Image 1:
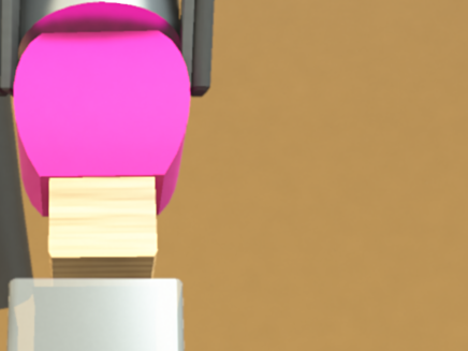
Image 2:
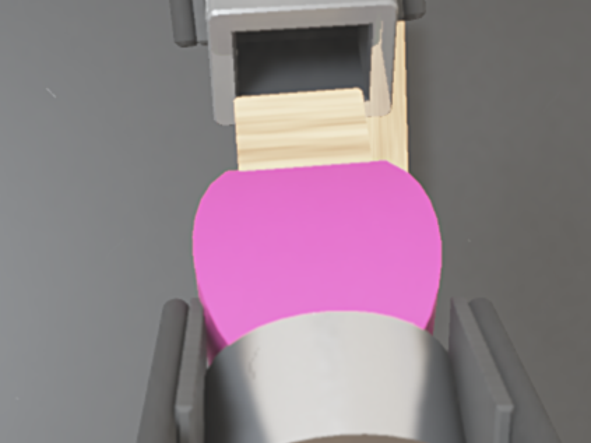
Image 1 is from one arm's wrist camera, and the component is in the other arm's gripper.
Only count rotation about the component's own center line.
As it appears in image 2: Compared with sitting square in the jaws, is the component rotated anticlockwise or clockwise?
Anticlockwise
